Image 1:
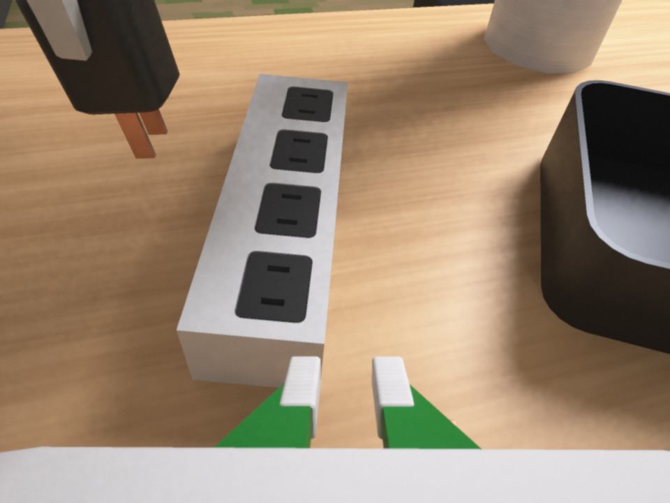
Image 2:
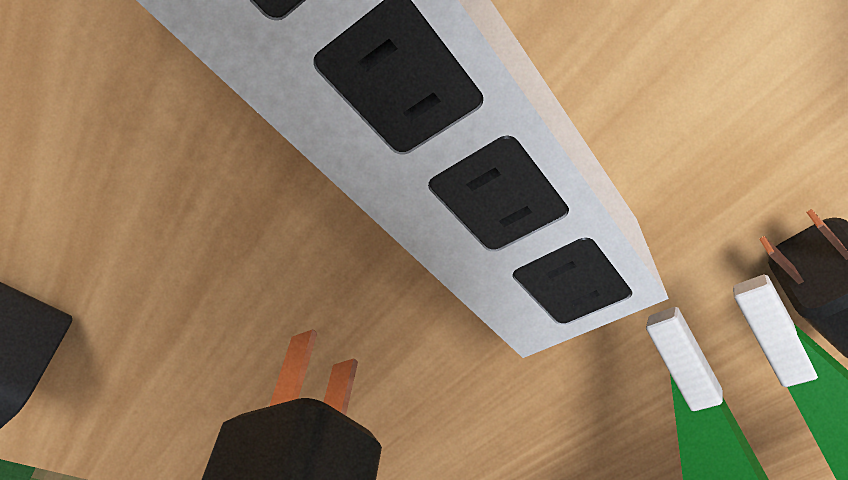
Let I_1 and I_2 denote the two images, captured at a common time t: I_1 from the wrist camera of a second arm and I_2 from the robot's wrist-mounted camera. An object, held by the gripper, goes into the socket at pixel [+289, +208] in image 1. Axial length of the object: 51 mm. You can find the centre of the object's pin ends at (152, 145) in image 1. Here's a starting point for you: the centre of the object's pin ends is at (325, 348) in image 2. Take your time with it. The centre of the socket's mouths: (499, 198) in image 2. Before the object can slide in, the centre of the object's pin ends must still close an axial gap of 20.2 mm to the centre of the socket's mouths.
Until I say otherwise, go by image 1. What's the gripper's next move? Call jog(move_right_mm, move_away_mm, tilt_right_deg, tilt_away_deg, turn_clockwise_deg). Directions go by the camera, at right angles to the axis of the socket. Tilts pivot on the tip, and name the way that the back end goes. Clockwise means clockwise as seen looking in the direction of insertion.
jog(42.0, -15.3, 9, -3, 0)
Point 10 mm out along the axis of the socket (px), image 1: (289, 187)
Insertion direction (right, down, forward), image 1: [-0.07, 0.66, 0.75]
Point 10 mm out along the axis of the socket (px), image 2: (504, 230)
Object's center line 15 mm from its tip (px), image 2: (307, 413)
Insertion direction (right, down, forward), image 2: [0.00, -0.69, 0.73]
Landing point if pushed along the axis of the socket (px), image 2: (336, 278)
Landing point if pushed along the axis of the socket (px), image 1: (164, 192)
